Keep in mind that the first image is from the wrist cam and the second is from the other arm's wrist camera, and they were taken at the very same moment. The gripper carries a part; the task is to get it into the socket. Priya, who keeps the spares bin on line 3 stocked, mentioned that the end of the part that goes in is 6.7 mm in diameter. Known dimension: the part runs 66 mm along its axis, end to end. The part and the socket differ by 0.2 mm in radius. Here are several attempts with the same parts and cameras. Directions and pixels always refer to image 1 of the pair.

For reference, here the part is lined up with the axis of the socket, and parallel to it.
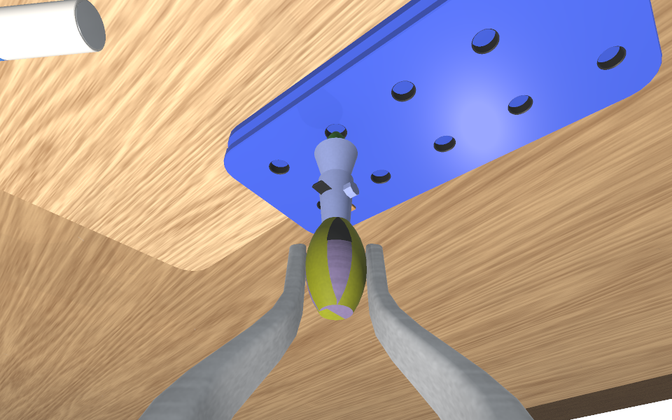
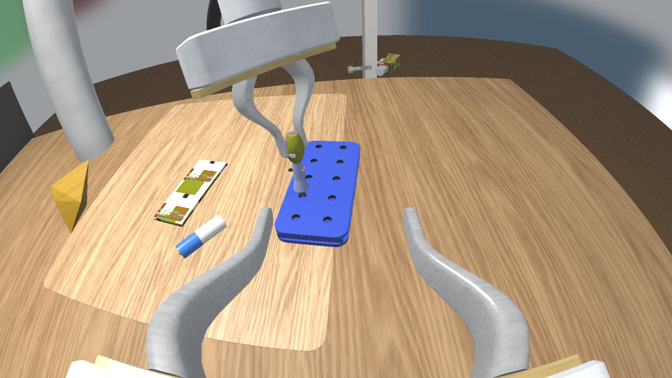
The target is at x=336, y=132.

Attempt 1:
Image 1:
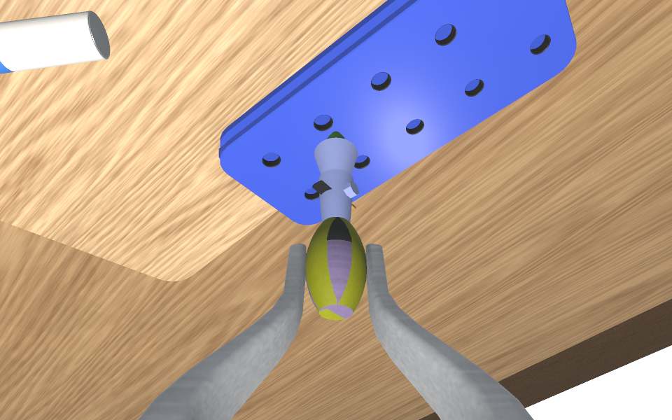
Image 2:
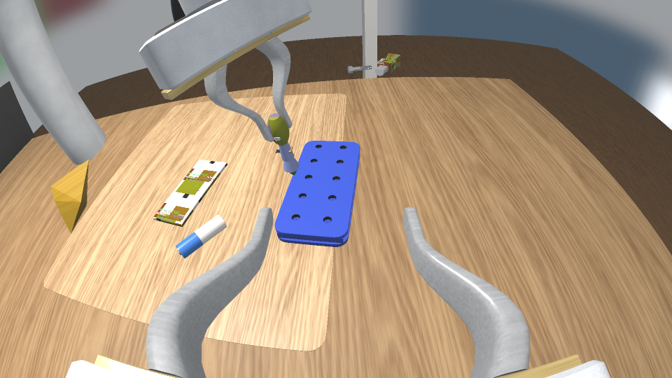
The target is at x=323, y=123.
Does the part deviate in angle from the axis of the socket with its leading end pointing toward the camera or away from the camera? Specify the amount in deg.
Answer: Toward, 0.9°
